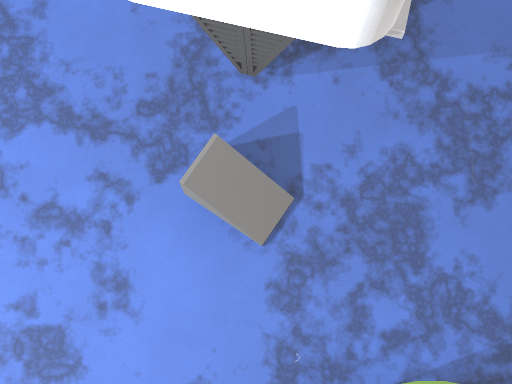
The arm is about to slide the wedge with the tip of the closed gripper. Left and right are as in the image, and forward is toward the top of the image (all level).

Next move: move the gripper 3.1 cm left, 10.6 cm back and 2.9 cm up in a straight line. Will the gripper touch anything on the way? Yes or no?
Yes
